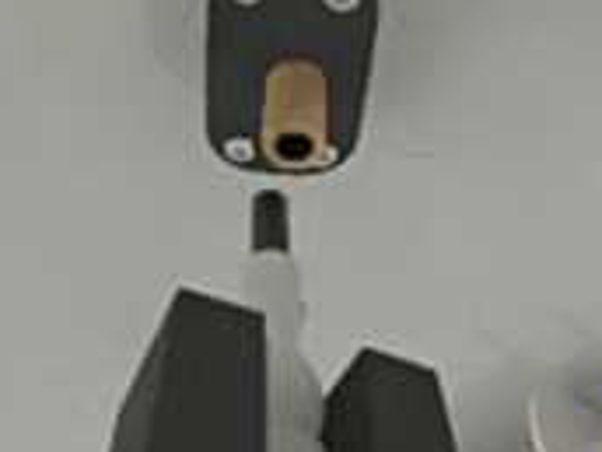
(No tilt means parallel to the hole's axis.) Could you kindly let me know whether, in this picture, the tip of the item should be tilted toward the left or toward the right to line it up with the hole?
The tip should be tilted toward the right.
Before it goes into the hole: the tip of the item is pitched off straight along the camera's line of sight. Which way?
Away from the lens
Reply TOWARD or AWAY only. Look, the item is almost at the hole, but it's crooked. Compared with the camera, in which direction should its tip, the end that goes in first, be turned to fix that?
TOWARD
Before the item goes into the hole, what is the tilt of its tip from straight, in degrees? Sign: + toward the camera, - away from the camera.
-4°
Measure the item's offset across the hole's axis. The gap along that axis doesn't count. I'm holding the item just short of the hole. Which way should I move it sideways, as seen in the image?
Right.
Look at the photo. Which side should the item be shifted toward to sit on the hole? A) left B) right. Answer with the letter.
B
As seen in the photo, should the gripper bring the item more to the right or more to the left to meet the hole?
It should bring it more to the right.
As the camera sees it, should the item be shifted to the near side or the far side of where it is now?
the near side
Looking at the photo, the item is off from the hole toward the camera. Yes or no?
No
